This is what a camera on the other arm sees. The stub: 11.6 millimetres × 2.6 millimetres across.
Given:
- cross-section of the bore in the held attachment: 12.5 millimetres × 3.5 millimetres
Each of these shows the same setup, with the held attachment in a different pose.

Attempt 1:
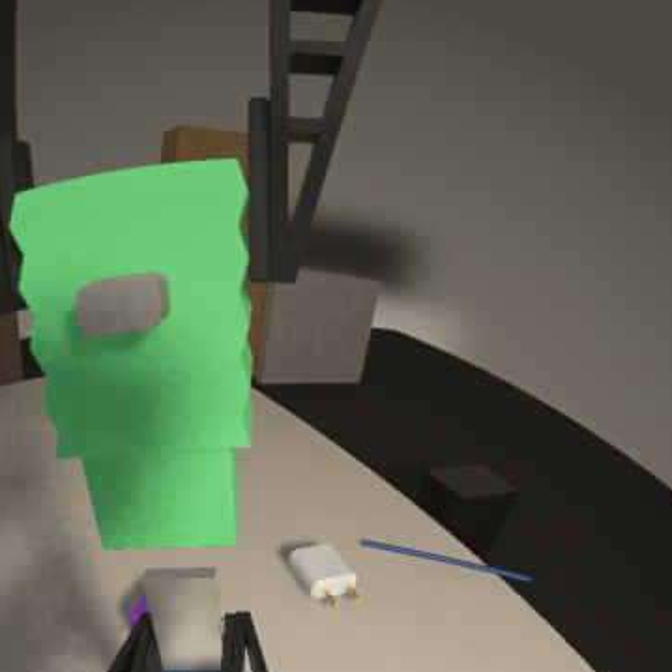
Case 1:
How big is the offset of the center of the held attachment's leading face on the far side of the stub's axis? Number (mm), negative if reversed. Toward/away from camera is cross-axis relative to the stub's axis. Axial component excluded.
0
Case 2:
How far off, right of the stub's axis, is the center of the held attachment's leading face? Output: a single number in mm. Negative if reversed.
0
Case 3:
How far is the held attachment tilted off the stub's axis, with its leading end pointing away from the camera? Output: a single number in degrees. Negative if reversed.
0
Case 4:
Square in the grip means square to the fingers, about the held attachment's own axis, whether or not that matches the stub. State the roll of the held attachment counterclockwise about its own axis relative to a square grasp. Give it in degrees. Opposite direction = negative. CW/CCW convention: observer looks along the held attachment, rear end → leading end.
0
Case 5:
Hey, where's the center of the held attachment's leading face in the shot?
[172, 527]
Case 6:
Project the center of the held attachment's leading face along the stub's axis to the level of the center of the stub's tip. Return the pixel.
[179, 573]

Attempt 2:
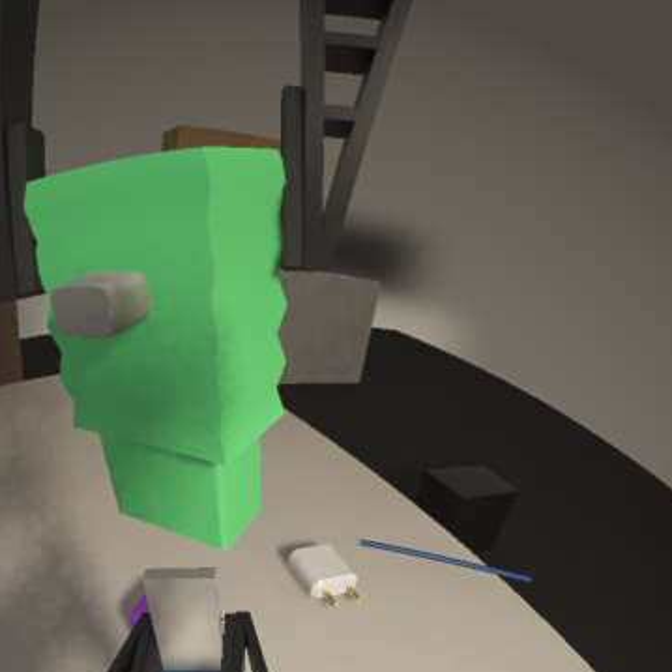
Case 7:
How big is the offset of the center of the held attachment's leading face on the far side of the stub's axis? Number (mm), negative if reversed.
1
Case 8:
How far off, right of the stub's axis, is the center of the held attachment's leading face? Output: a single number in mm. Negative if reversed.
3
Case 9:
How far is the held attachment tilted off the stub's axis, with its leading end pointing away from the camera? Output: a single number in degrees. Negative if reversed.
7
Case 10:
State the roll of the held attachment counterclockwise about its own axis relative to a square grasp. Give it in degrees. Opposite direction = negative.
-29
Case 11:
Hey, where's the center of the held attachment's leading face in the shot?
[188, 510]
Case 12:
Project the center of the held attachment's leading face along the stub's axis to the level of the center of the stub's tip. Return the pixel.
[194, 565]

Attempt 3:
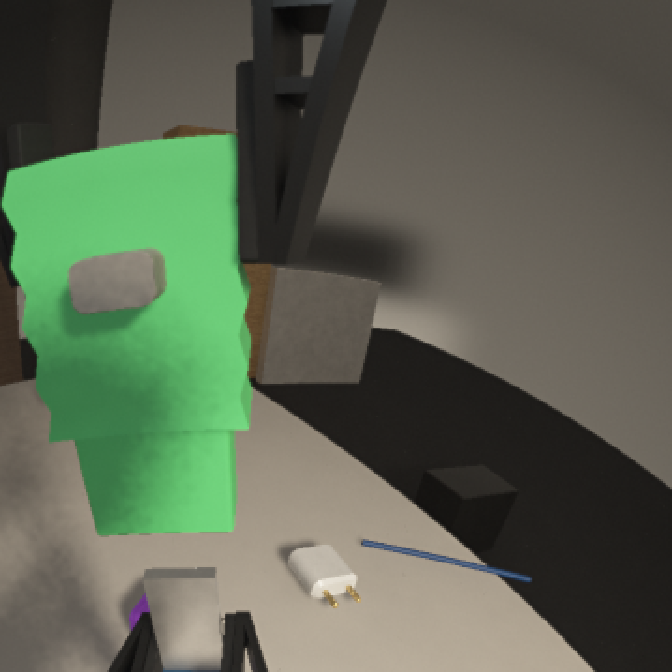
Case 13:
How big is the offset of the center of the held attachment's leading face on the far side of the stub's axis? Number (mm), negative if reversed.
0
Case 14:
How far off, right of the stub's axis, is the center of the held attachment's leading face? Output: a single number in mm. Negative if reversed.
0
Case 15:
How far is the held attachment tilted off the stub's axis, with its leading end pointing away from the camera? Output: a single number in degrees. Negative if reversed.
1
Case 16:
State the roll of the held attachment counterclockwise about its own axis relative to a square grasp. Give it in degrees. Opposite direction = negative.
21
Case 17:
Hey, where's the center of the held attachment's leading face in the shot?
[168, 513]
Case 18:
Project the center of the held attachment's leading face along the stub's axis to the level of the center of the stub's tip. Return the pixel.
[178, 574]

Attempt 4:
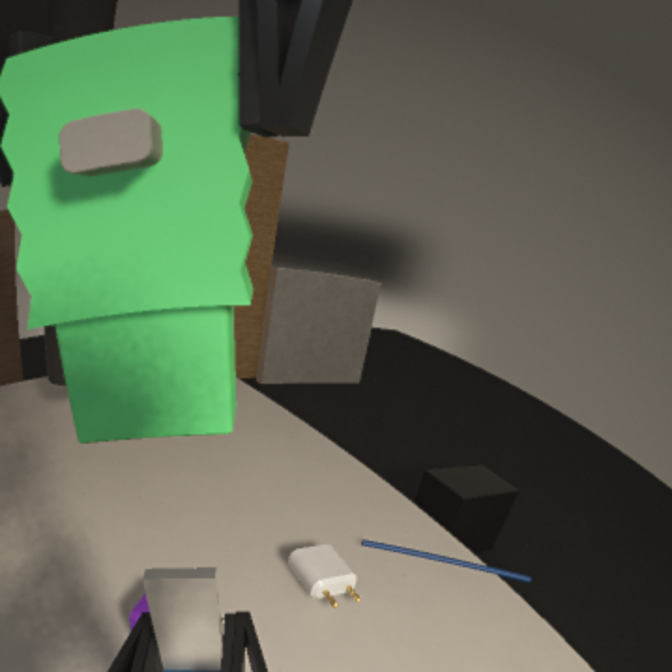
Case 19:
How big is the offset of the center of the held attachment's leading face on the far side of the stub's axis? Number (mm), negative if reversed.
0
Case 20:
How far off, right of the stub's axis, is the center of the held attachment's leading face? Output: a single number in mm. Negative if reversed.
0
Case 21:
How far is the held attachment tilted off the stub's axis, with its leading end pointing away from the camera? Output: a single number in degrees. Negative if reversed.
0
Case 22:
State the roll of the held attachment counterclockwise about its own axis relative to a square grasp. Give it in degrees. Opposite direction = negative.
22
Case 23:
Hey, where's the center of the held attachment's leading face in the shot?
[159, 422]
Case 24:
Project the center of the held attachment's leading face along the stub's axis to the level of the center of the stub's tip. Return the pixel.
[180, 573]

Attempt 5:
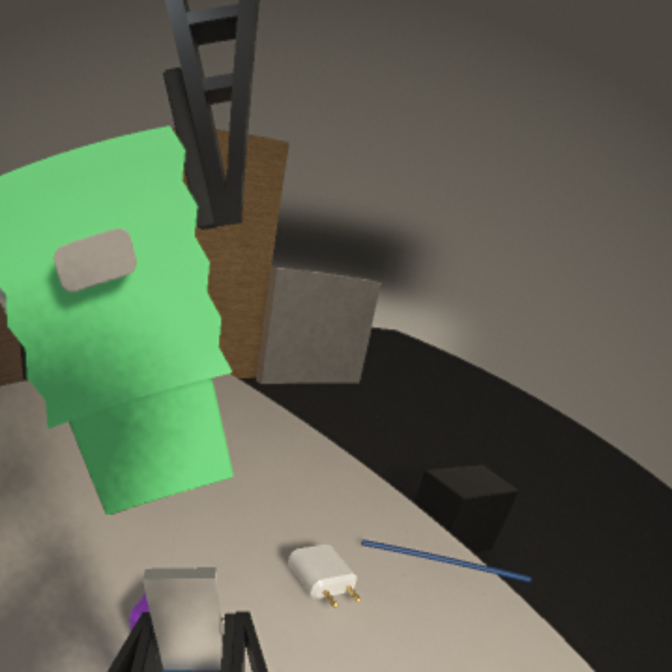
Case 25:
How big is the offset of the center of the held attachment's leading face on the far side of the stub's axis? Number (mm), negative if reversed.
6
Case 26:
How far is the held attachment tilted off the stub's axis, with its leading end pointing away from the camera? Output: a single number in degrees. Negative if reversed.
-2
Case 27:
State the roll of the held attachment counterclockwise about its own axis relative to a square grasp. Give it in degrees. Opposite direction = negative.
15
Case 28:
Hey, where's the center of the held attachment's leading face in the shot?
[166, 481]
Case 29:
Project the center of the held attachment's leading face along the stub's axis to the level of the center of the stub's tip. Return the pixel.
[176, 552]

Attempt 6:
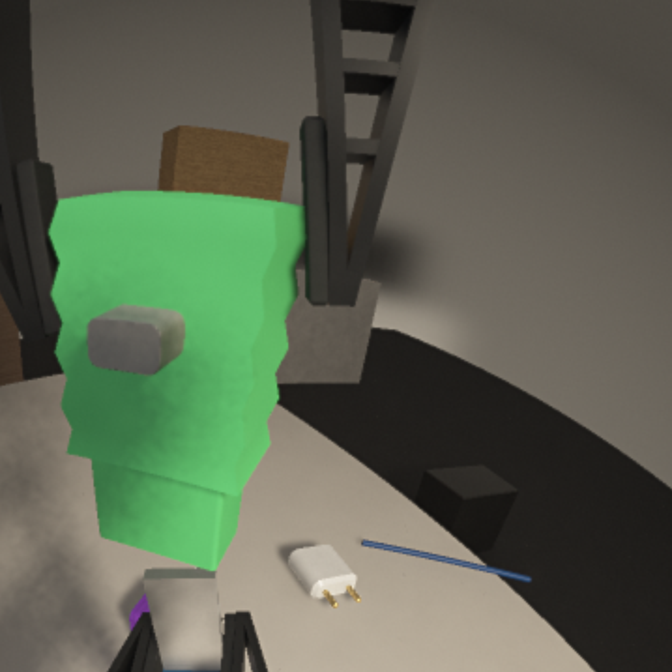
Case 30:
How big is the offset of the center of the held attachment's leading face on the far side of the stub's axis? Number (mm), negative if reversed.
2
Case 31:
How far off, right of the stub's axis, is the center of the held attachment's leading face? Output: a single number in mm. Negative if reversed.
-1
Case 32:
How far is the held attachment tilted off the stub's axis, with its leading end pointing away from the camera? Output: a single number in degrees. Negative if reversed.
8
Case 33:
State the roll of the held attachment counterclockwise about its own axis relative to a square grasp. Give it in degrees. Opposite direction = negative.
-17
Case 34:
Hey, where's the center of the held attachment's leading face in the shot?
[168, 533]
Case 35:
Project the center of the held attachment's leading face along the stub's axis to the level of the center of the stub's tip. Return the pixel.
[173, 564]
